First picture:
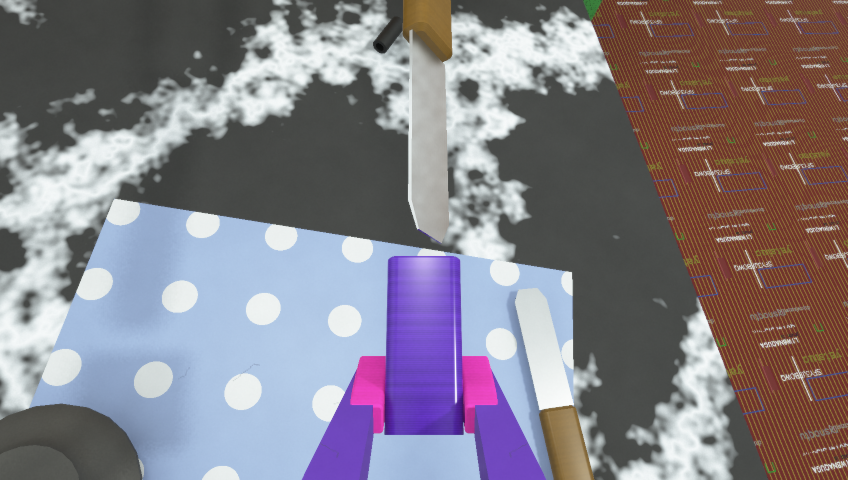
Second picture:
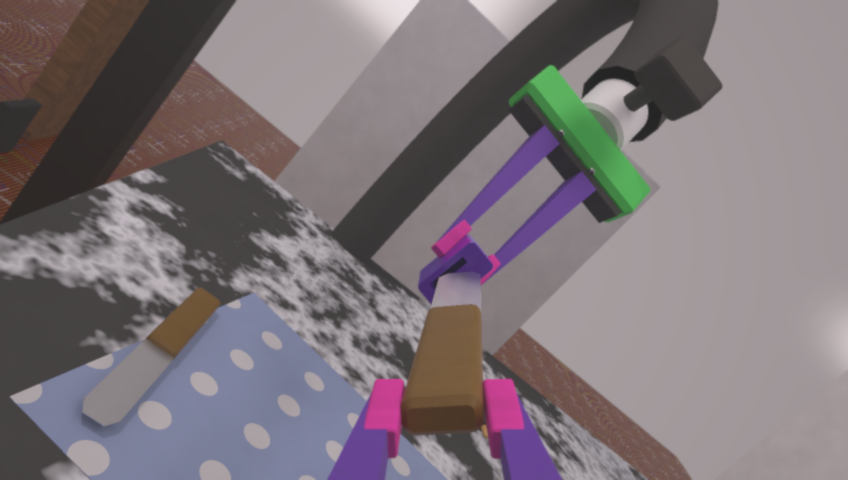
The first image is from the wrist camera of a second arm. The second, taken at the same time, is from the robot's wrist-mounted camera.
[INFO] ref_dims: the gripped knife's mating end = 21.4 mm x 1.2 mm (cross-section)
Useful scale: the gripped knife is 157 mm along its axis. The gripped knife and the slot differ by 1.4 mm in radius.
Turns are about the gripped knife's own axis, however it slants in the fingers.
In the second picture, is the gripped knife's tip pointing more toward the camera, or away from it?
Away
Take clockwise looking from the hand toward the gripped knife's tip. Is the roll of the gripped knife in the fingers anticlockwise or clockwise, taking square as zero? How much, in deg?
6 degrees anticlockwise
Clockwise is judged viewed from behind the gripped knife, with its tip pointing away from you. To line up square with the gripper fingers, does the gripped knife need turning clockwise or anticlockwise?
Clockwise
